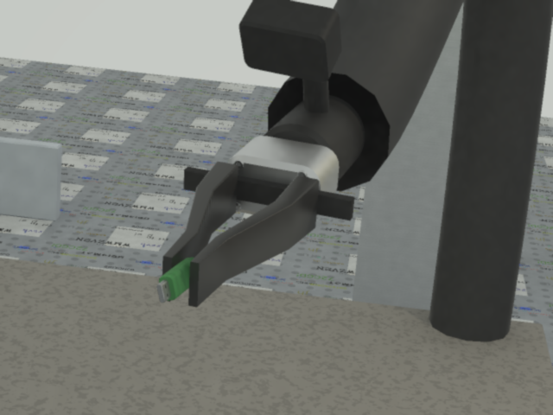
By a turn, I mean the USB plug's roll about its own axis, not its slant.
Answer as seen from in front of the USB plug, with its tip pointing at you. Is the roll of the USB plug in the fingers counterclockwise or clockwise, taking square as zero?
counterclockwise
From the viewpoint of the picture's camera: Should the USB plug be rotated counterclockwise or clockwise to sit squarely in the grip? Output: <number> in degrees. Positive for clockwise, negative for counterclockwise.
+17
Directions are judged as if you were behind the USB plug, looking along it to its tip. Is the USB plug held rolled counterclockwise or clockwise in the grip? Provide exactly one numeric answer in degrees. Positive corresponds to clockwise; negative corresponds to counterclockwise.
+17
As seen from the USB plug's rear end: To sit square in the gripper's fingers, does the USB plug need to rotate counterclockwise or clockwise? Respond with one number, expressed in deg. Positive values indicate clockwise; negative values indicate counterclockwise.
-17
